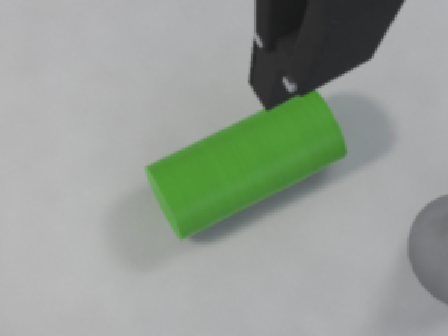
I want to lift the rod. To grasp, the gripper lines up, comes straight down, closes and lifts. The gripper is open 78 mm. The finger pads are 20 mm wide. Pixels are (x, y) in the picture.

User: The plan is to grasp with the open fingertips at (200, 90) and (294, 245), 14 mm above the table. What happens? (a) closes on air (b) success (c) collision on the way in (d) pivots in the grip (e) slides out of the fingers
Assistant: b
